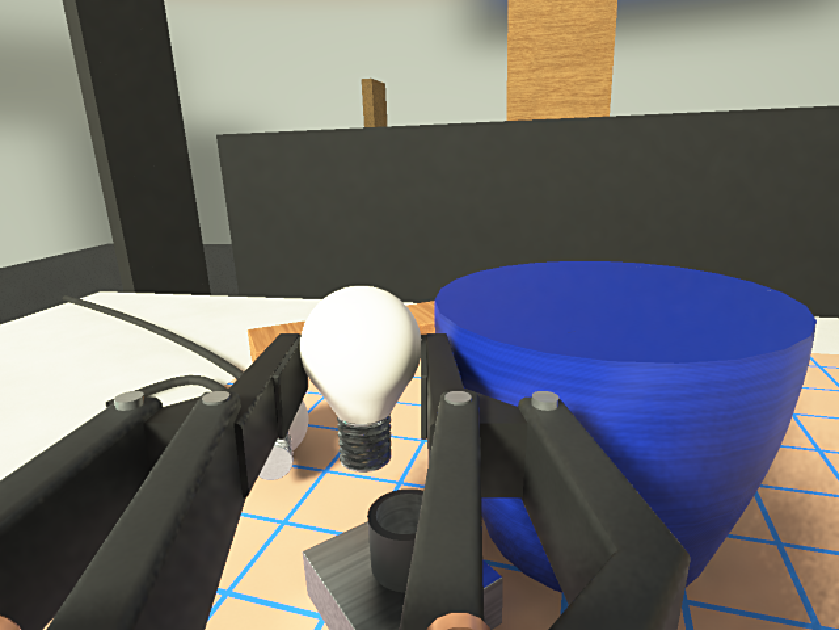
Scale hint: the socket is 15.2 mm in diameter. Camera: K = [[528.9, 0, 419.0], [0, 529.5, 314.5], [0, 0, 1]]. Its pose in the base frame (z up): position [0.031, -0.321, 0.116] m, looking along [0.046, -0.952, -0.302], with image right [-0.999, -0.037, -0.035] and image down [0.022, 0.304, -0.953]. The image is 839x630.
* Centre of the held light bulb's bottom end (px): [365, 458]
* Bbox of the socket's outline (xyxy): [376, 493, 437, 534]
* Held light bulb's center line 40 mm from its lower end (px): [360, 312]
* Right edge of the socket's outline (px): [437, 509]
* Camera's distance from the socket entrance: 14.0 cm

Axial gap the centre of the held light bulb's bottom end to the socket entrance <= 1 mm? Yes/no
No
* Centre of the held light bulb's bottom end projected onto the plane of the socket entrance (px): [367, 486]
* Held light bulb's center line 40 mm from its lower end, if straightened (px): [354, 313]
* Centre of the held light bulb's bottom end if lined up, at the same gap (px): [405, 483]

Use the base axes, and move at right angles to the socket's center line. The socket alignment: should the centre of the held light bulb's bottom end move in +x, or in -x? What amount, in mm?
-x, 11.1 mm

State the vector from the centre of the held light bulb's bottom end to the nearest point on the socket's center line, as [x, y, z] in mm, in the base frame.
[-11.1, 10.9, 0.0]

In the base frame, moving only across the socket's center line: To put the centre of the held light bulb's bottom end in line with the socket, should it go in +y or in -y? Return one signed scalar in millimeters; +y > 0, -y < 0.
10.9

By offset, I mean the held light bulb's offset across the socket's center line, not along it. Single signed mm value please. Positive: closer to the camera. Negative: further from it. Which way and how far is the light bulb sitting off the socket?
-12.3

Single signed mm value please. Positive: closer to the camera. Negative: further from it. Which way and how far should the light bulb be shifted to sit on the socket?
12.3

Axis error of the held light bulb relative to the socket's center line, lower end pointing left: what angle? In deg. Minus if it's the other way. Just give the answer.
2

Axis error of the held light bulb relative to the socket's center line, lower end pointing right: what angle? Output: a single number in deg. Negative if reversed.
-2

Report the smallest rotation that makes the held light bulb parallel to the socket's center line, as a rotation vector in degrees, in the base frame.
[0, 2, 0]
